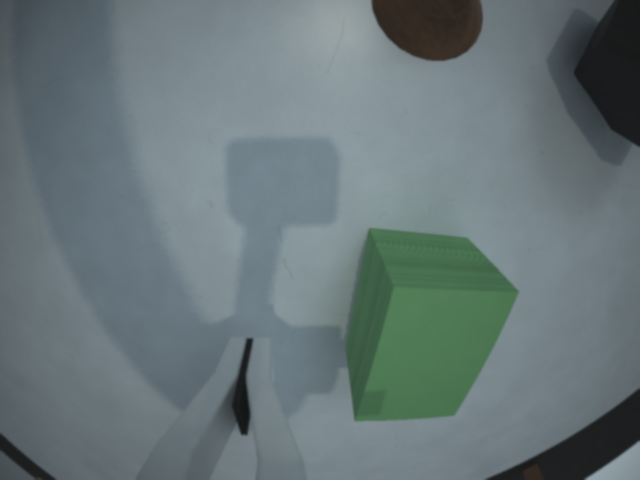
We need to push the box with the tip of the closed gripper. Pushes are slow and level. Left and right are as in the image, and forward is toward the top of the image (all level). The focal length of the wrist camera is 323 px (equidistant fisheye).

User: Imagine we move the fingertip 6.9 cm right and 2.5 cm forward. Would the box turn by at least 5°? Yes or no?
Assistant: Yes

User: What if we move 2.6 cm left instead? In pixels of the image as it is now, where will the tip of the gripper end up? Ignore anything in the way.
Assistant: (184, 350)

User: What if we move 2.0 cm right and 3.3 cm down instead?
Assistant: (309, 300)

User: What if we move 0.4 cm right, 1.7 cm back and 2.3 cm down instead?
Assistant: (274, 346)

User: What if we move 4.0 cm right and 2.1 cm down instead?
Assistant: (358, 316)

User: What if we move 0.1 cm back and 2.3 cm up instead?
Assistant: (243, 407)

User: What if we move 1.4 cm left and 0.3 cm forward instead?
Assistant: (214, 347)

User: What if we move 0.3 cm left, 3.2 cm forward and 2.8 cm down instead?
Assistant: (247, 238)

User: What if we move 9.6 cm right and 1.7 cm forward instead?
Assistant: (519, 303)
